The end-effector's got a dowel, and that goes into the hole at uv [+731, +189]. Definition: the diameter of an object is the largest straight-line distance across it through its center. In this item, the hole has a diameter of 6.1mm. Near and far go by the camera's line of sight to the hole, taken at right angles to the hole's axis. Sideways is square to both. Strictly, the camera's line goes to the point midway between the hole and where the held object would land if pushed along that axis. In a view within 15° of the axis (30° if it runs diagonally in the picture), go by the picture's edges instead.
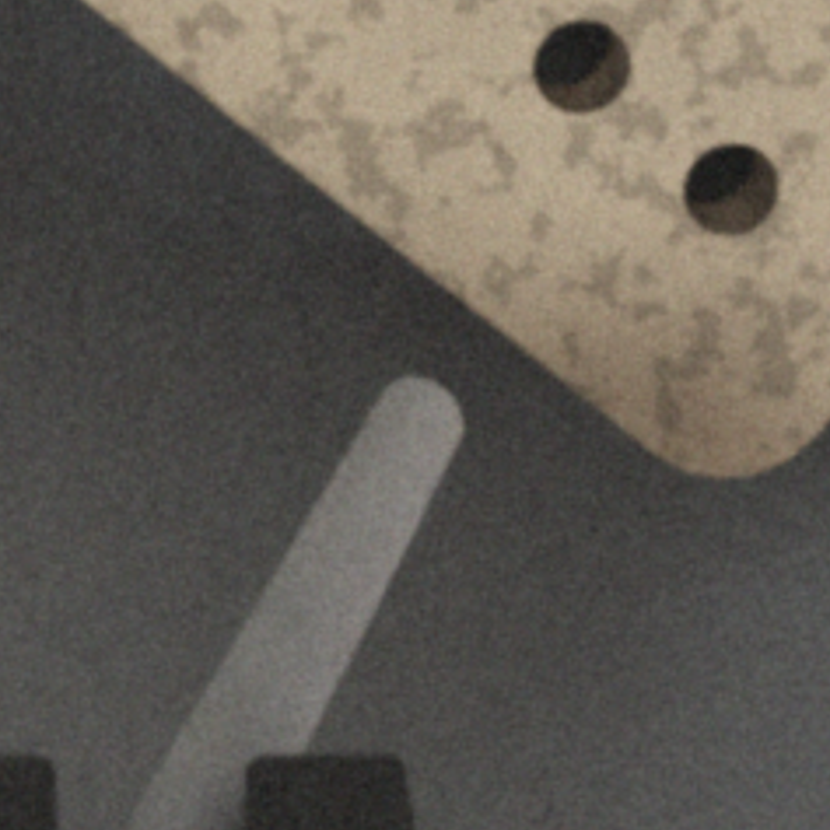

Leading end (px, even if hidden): (421, 415)
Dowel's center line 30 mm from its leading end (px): (265, 701)
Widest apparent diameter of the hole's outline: 98 px
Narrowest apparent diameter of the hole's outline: 91 px
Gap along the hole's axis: 2.4 mm
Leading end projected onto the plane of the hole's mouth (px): (415, 396)
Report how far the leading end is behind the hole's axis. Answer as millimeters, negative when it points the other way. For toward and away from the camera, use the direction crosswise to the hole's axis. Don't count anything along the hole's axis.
2.7
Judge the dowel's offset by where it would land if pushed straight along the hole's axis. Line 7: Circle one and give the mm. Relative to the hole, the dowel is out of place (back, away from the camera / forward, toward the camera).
Back, away from the camera, 2.7 mm
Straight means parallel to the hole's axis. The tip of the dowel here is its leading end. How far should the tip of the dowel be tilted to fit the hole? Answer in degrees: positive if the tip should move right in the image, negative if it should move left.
-22°
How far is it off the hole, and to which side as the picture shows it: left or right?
23.5 mm to the left
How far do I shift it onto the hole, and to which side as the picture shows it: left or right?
23.5 mm to the right
